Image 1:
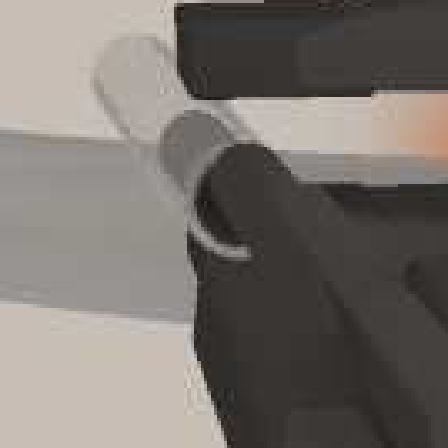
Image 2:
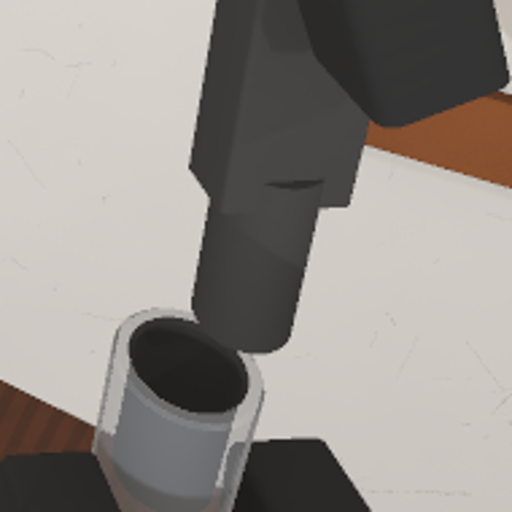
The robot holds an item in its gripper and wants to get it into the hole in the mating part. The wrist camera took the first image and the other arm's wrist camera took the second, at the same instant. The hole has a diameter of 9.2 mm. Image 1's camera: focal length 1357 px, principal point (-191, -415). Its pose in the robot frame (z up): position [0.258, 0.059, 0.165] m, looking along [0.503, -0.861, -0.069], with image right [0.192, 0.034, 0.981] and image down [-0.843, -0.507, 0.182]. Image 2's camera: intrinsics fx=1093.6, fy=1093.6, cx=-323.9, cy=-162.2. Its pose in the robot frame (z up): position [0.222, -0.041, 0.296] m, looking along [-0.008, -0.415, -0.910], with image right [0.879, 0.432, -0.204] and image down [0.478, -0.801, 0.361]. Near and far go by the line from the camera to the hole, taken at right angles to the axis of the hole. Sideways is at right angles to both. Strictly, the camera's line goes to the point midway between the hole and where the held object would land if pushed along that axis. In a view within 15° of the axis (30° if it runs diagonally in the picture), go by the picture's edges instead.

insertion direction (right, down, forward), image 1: [-0.03, 0.04, 1.00]
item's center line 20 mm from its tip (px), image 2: (276, 137)
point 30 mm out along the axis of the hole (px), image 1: (360, 342)
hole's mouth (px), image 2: (187, 363)
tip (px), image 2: (239, 319)
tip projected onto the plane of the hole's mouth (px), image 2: (230, 354)
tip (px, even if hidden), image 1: (247, 179)
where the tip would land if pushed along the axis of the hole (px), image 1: (232, 162)

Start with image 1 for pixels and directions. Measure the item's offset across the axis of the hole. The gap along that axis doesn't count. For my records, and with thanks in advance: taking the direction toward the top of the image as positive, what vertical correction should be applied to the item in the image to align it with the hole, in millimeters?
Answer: -4.2 mm

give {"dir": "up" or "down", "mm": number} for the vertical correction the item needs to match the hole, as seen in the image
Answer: {"dir": "down", "mm": 4.2}

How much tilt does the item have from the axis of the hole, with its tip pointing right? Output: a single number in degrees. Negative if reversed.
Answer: 4

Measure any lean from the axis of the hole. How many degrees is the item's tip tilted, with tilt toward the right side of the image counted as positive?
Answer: 4°
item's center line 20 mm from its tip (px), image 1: (311, 266)

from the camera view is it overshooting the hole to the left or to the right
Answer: to the left

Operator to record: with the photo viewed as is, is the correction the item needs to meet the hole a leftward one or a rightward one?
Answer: Rightward
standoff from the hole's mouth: 4.6 mm

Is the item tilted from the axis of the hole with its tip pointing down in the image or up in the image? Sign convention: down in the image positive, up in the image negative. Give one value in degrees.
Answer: 0
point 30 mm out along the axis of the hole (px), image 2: (250, 104)
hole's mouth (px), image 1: (240, 201)

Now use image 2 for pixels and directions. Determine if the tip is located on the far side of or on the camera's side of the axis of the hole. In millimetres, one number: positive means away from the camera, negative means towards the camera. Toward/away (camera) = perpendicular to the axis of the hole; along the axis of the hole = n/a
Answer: 2.9

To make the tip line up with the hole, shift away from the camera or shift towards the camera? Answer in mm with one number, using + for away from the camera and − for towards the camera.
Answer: -2.9

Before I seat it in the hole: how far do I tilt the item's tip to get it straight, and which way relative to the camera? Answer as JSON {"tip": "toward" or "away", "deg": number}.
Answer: {"tip": "away", "deg": 3}
